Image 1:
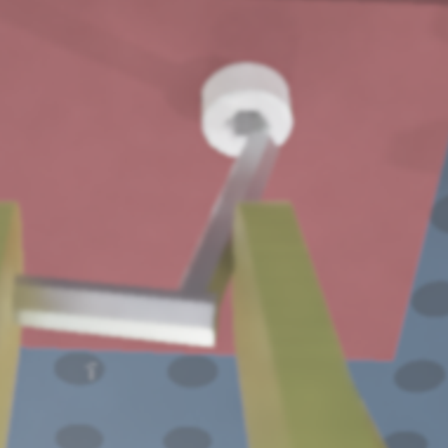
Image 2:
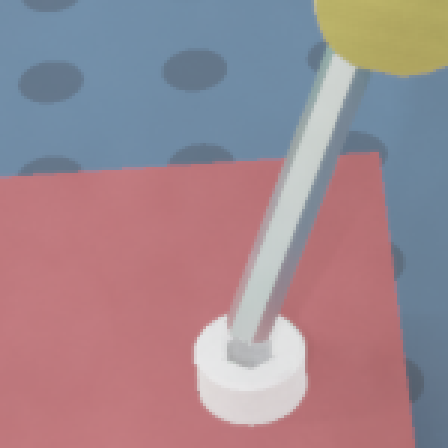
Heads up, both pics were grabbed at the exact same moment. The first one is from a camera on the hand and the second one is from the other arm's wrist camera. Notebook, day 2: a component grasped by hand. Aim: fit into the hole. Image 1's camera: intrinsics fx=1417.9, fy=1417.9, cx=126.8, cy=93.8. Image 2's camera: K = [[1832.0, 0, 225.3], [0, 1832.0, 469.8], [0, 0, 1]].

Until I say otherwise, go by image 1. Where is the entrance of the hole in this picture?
x=247, y=126
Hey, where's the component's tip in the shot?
x=261, y=147
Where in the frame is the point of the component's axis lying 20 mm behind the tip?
x=232, y=216
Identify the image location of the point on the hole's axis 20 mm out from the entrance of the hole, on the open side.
x=258, y=261
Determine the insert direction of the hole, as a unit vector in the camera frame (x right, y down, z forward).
[0.01, -0.64, 0.77]
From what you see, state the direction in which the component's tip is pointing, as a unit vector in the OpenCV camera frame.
[0.22, -0.29, 0.93]
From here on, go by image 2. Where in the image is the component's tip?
x=245, y=333
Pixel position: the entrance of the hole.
x=249, y=346
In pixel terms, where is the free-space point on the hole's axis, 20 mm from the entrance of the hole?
x=236, y=171
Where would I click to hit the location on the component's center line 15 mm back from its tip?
x=303, y=180
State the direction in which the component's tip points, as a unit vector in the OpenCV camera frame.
[-0.30, 0.76, 0.57]
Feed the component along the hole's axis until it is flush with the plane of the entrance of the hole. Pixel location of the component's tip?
x=247, y=358
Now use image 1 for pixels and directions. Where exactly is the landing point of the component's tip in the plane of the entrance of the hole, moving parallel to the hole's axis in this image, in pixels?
x=259, y=128
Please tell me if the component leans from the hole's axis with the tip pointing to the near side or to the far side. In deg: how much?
24 degrees to the far side
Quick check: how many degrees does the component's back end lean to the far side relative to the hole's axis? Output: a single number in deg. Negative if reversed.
-24
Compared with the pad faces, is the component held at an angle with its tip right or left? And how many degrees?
13 degrees right
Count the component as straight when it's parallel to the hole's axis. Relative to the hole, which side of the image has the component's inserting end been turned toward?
Right
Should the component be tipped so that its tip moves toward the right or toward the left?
Its tip should move toward the left.
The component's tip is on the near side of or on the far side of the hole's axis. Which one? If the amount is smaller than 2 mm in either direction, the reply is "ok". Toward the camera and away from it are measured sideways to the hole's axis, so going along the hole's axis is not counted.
ok
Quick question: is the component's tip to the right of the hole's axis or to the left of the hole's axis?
Right
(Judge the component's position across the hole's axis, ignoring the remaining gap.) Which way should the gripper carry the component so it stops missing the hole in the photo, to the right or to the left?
It should carry it to the left.
